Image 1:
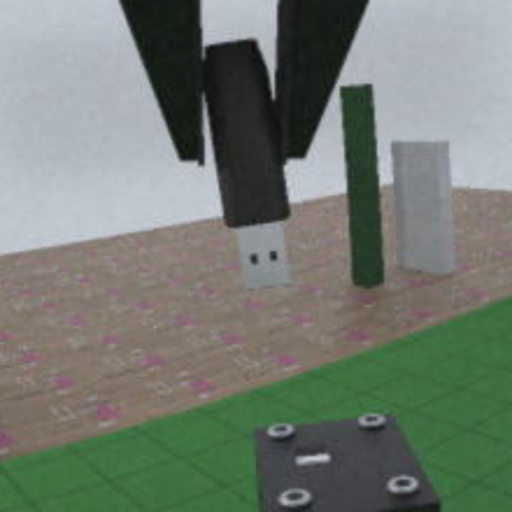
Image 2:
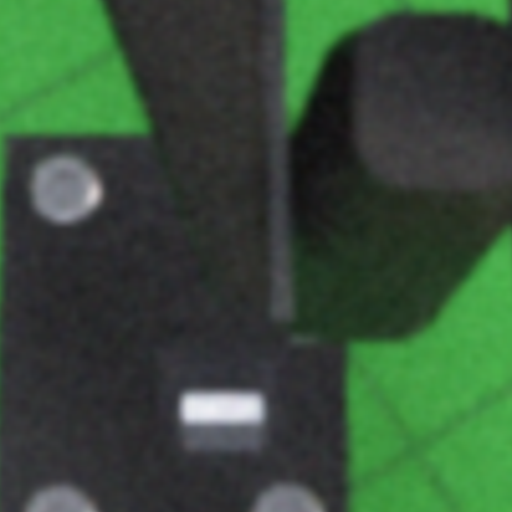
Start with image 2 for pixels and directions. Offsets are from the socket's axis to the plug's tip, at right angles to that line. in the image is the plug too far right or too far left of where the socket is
too far right
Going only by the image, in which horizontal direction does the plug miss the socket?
Rightward
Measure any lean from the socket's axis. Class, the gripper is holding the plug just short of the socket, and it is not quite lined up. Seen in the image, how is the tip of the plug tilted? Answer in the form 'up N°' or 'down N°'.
up 2°
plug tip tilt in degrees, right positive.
-4
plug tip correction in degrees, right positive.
4
